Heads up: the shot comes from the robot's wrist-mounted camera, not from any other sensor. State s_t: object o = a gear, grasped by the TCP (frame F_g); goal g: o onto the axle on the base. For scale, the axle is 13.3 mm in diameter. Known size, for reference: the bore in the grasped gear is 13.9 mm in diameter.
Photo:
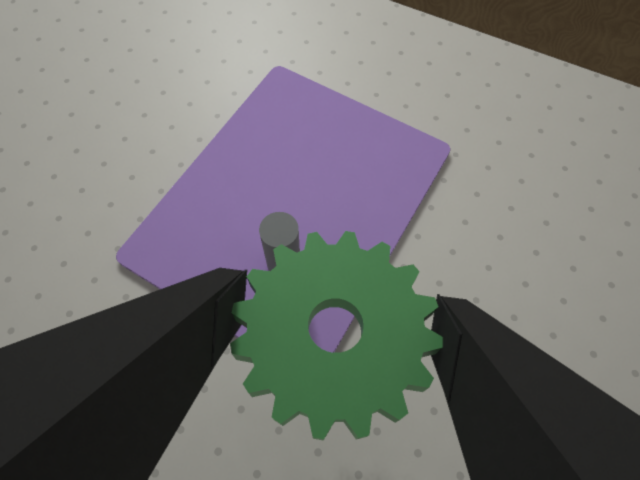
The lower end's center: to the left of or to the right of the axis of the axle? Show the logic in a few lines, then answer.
Lower end at (334, 332), axle at (278, 229)
Gap along the axis ≈ 19.2 mm
Pushed straight on, it lands at (331, 347)
Its miss has a component of 47.5 px to the right
Scale that way ≈ 3.13 px/mm
Offset = 47.5 / 3.13 = 15.2 mm
Answer: Right

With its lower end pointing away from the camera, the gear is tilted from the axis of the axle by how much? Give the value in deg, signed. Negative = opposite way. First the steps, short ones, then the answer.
Lower end at (334, 332)
10 mm back along its center line: (336, 321)
If it were straight, that would be at (336, 322)
The difference has a component of 0.8 px further from the camera
At about 4.01 px/mm, that's 0.8 / 4.01 = 0.2 mm
Its top leans asin(0.2 / 10) = 1° that way, so its lower end points nearer to the camera
Answer: -1

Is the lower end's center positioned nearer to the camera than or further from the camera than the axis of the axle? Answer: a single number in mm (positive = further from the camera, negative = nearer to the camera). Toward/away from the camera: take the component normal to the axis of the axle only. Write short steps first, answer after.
Lower end at (334, 332), axle at (278, 229)
Gap along the axis ≈ 19.2 mm
Pushed straight on, it lands at (331, 347)
Its miss has a component of 120.6 px nearer to the camera
Scale that way ≈ 2.97 px/mm
Offset = 120.6 / 2.97 = 40.6 mm
Answer: -40.6
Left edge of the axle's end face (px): (259, 230)
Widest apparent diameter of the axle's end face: 40 px
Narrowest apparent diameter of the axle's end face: 35 px
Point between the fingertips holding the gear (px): (337, 308)
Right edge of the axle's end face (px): (298, 228)
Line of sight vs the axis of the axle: 26 degrees
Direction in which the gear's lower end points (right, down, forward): [0.01, 0.43, 0.90]
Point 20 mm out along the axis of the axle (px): (274, 199)
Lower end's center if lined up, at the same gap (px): (274, 200)
